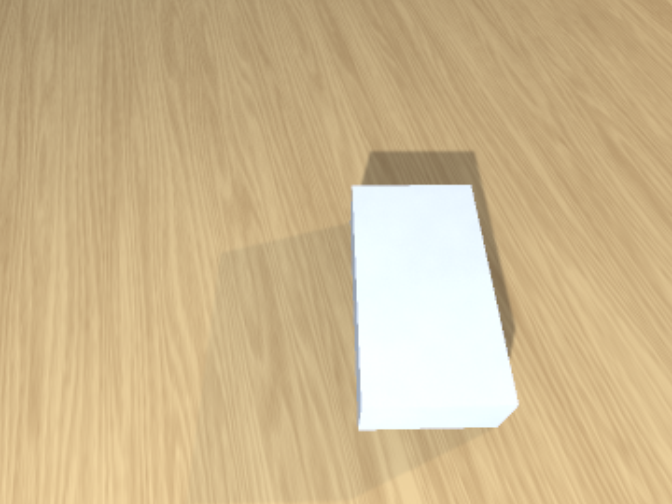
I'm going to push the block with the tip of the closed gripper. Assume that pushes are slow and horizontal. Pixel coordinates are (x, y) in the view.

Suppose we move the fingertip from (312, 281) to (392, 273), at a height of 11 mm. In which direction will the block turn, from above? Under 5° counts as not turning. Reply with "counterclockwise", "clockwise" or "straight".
clockwise
